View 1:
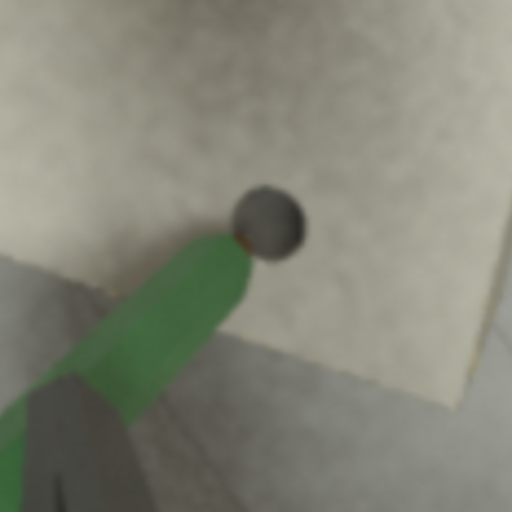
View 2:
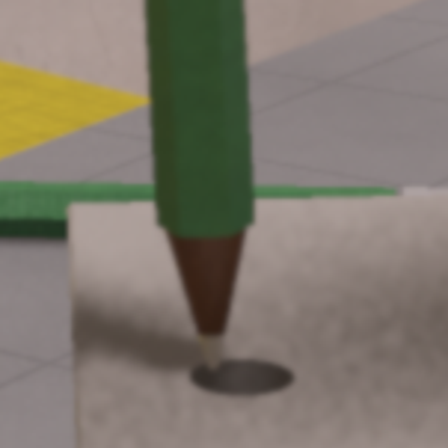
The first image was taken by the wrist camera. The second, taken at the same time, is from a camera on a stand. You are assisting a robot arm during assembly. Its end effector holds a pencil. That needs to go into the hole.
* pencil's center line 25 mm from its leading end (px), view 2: (196, 46)

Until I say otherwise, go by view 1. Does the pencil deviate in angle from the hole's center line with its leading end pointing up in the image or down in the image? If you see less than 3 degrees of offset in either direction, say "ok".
ok
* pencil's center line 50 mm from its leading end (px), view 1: (82, 406)

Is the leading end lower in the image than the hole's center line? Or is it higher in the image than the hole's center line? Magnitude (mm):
lower, 1.6 mm

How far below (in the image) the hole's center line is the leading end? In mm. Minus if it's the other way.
1.6
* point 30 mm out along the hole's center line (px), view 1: (191, 307)
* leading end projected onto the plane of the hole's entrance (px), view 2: (213, 369)
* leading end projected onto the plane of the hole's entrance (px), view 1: (248, 237)
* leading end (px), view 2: (213, 367)
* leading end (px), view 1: (248, 238)

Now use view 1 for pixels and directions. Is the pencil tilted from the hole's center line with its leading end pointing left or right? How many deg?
right, 1 degree
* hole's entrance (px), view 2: (241, 377)
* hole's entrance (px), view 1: (268, 224)
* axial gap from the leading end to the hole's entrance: 0.2 mm

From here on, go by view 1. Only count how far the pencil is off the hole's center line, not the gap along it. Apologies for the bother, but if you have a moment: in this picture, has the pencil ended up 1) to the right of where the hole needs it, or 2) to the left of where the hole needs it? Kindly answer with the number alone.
2

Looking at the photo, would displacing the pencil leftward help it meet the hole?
No

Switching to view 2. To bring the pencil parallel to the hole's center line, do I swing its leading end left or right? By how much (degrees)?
left, 1 degree

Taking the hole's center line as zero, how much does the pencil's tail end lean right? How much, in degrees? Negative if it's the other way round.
-1
